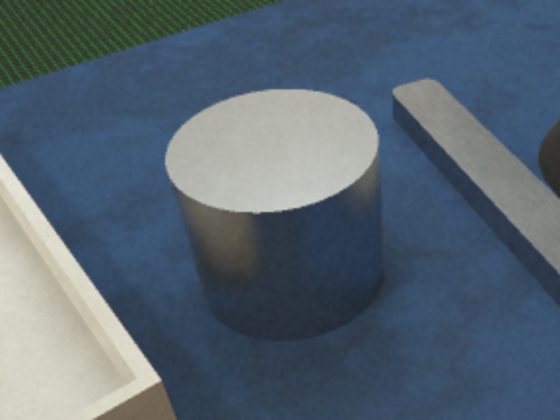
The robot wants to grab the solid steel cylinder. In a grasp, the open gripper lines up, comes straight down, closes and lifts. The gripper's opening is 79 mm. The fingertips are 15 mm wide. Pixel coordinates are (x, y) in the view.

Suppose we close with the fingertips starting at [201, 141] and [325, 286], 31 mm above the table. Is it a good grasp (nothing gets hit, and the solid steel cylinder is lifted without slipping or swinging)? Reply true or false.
true
